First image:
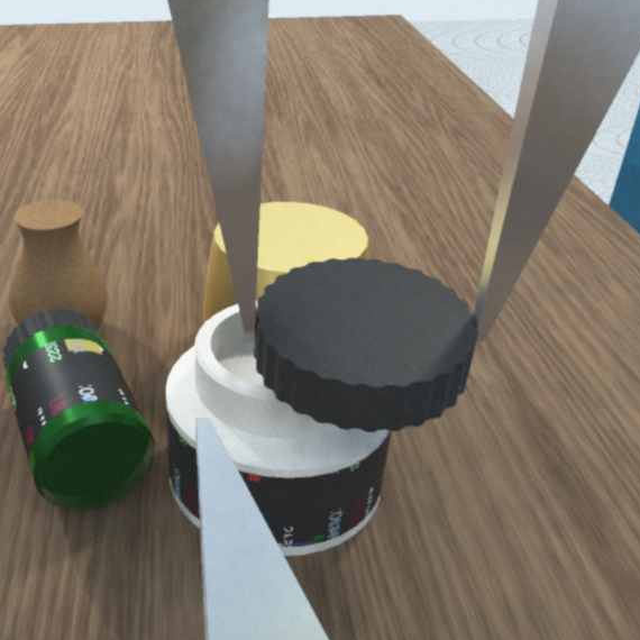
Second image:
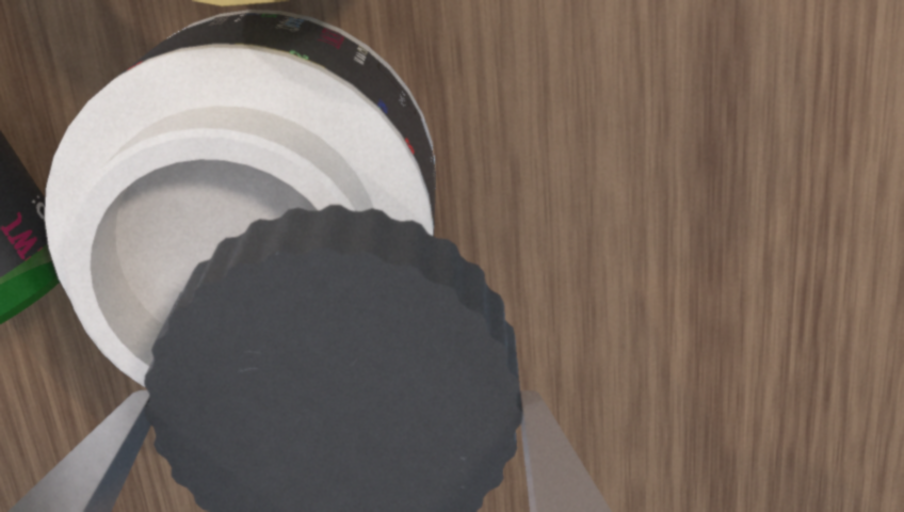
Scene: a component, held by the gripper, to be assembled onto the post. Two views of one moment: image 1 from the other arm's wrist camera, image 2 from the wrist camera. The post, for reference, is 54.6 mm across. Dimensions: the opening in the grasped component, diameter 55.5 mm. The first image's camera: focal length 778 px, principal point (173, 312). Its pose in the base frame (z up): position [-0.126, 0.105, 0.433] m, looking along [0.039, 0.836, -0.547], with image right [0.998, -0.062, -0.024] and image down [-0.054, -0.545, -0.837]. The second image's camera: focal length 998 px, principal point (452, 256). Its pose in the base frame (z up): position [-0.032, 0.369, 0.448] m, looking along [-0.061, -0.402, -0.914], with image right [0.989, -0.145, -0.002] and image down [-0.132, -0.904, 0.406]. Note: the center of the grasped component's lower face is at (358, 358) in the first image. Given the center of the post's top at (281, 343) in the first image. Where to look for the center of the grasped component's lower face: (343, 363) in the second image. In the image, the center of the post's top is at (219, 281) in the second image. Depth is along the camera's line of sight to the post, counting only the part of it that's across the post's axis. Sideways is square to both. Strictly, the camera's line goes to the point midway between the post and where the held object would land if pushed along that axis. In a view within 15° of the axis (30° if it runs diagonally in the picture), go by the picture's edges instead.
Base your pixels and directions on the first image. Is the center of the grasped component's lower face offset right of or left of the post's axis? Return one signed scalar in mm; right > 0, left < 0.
+23.0

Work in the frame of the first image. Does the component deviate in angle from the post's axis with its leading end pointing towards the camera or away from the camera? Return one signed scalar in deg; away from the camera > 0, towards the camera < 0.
+3

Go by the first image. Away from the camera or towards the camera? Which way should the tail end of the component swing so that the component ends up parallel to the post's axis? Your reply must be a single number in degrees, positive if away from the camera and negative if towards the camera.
+3

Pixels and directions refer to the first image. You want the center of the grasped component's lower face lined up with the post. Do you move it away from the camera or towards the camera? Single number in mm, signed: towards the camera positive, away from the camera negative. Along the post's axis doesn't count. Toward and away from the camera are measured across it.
-10.6

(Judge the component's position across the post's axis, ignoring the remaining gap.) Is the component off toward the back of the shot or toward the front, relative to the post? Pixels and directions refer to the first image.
Toward the front

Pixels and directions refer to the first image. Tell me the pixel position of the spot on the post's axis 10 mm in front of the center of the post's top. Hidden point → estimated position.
(283, 316)

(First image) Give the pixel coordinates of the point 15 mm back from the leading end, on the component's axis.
(363, 317)

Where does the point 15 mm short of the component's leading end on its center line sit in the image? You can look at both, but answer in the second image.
(333, 414)

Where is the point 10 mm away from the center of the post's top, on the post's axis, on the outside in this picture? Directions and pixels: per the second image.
(206, 307)

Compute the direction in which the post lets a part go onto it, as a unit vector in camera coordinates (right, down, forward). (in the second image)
[0.00, -0.41, 0.91]

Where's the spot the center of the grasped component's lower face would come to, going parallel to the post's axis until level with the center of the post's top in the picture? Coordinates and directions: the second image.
(346, 349)

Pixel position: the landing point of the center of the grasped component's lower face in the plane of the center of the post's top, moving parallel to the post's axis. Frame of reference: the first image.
(356, 371)
